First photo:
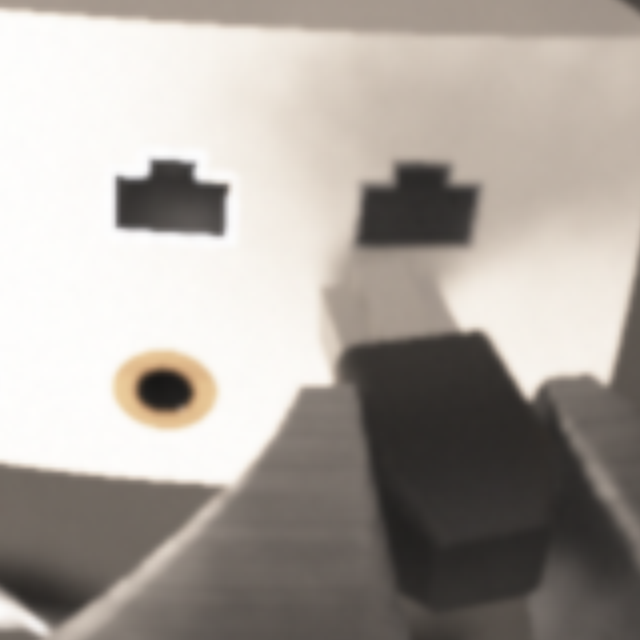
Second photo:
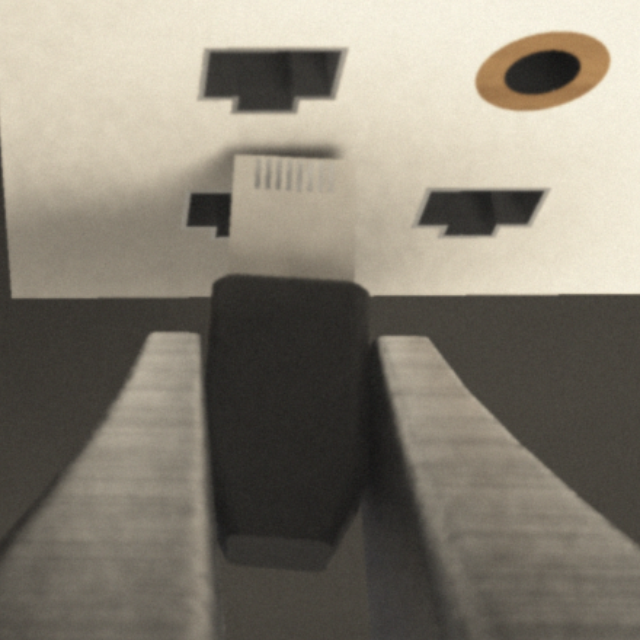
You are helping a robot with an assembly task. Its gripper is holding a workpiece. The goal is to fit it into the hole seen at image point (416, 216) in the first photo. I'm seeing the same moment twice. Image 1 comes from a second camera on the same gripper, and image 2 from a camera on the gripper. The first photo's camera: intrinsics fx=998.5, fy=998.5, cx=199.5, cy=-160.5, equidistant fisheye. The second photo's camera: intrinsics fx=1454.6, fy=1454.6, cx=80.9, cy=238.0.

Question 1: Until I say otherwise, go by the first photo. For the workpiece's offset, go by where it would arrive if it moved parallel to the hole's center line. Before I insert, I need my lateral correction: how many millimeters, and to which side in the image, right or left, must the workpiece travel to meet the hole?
7 mm, right

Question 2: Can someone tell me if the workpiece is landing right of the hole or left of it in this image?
It's landing left of it.

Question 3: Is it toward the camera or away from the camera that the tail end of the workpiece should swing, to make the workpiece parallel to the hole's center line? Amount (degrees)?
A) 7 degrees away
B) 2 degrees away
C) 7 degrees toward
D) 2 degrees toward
D

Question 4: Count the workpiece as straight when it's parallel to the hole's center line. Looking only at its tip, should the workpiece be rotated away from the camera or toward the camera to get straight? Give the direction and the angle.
Away from the camera, 2°

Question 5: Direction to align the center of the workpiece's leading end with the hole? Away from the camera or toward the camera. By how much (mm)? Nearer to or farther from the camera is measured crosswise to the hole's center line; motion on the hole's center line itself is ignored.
Toward, 8 mm

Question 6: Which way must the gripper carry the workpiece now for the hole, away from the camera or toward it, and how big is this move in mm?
Toward the camera, 8 mm.

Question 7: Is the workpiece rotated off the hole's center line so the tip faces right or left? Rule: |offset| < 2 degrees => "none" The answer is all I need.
Left

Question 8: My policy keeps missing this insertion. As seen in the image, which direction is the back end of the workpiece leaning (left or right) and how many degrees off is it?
Right, 7 degrees

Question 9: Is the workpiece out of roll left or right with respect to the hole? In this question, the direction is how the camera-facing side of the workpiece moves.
Left
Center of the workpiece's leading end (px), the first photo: [373, 306]
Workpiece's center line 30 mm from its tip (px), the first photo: [457, 496]
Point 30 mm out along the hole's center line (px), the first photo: [473, 386]
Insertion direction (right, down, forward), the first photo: [0.06, -0.08, 1.00]
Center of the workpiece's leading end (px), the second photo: [293, 175]
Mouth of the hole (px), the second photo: [244, 209]
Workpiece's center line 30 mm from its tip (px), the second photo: [281, 458]
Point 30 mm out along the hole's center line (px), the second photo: [267, 479]
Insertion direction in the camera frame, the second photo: [-0.01, -0.86, 0.51]
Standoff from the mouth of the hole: 2 mm
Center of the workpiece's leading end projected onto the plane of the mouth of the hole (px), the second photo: [291, 157]
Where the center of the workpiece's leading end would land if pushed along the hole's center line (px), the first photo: [371, 296]

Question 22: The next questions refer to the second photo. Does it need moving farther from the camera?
Yes.

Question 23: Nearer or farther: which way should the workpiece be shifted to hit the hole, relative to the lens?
Farther
